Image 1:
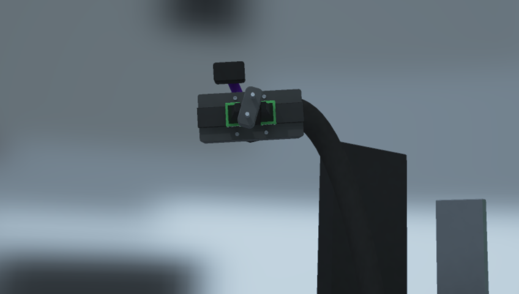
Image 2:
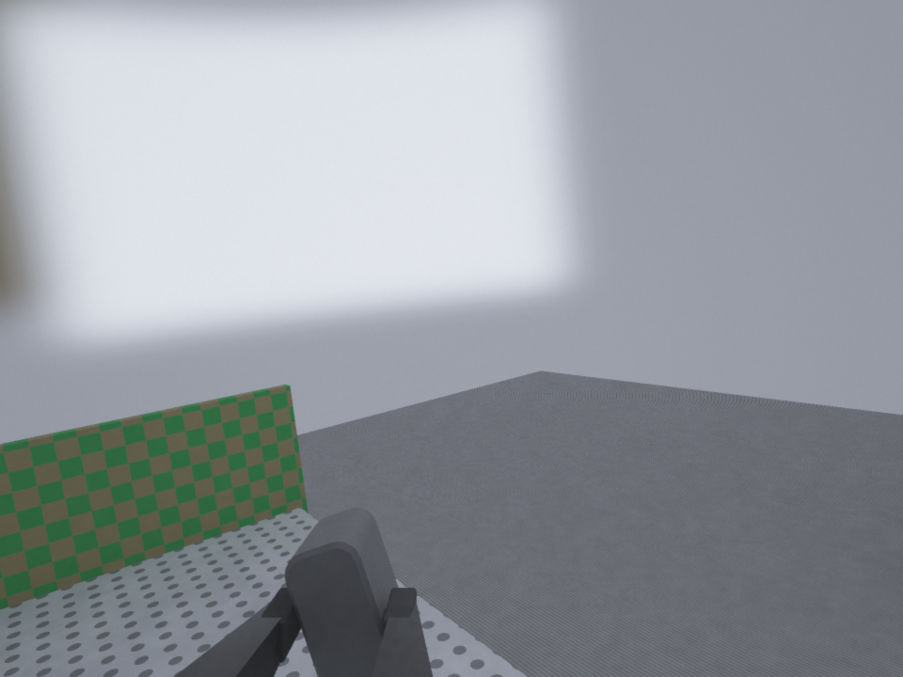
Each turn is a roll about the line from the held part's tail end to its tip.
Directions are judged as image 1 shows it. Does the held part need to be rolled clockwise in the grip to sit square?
no

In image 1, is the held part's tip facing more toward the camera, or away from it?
toward

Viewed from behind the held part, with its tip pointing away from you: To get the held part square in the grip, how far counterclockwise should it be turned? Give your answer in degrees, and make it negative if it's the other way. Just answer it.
-19

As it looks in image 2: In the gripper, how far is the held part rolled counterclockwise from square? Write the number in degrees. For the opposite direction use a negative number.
+19
